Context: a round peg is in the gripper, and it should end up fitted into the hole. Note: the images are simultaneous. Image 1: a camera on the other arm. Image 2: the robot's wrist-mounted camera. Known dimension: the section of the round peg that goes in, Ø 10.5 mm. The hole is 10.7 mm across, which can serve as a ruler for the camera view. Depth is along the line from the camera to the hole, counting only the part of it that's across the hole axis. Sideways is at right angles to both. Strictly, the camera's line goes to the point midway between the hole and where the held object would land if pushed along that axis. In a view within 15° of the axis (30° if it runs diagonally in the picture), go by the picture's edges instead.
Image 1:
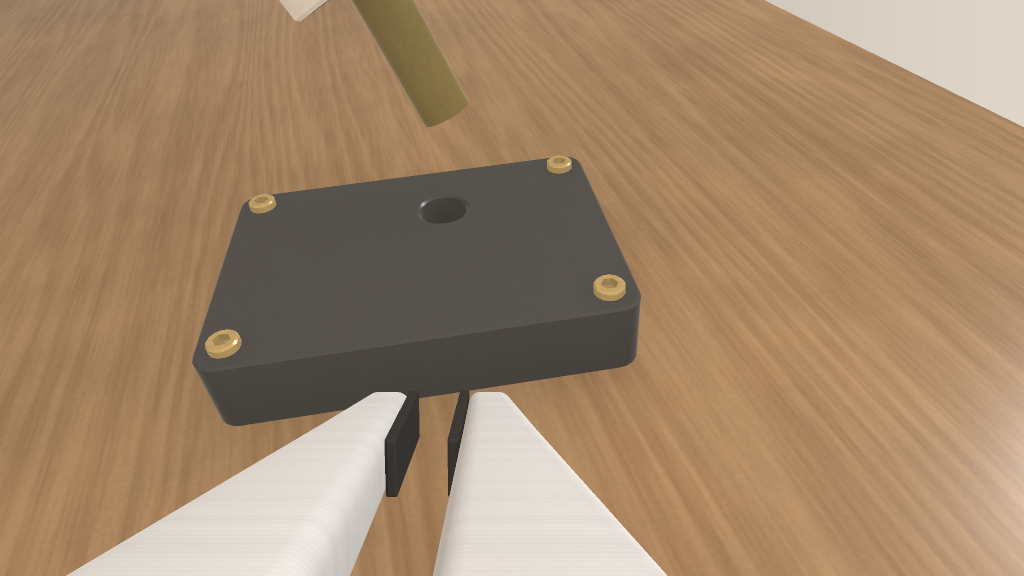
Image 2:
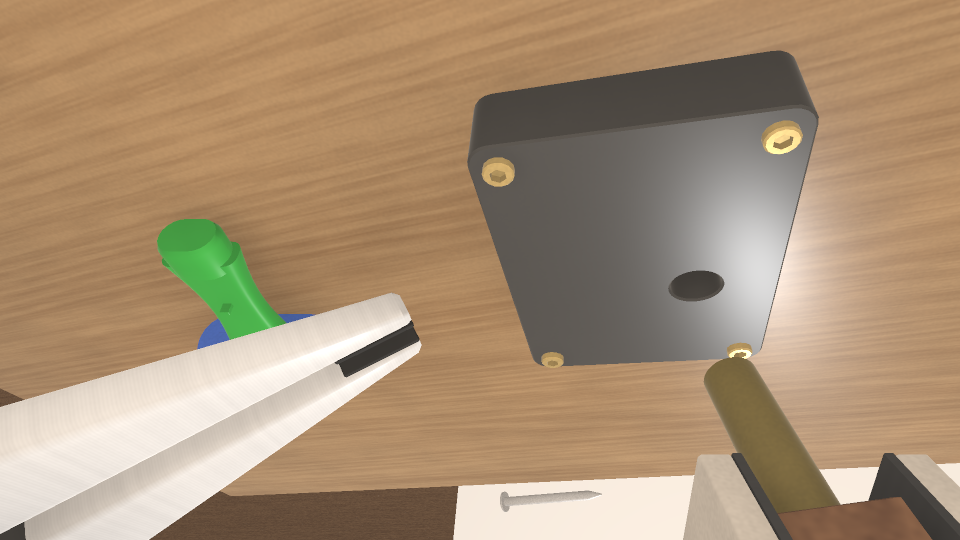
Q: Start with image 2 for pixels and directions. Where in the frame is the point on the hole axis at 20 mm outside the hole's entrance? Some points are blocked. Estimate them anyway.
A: (709, 368)

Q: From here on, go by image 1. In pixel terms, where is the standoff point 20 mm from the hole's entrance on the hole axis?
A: (430, 125)

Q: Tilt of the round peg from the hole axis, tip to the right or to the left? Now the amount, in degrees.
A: 21 degrees right

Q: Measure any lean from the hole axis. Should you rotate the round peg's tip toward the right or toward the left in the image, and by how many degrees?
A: Toward the left, 21°

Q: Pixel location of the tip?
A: (446, 113)

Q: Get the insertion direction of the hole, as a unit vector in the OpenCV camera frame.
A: [0.07, 0.77, 0.64]

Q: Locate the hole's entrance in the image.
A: (443, 208)

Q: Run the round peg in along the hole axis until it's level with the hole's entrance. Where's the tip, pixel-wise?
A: (458, 197)

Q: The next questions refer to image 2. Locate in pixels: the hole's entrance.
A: (695, 286)

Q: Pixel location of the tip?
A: (730, 377)

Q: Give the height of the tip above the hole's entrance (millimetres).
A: 20.4

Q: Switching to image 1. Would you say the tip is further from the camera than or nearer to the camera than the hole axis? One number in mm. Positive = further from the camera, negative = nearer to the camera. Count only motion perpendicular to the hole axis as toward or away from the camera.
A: 4.0

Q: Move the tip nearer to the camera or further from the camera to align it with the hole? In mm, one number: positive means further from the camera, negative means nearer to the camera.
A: -4.0

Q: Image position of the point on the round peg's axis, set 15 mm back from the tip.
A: (408, 46)

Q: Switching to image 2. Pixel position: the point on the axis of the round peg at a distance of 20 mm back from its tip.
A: (771, 453)

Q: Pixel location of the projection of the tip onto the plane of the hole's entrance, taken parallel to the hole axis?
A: (714, 294)

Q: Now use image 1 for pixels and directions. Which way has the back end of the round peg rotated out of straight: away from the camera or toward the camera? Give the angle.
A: Away from the camera, 10°

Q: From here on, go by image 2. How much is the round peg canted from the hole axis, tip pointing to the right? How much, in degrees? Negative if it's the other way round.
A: -12
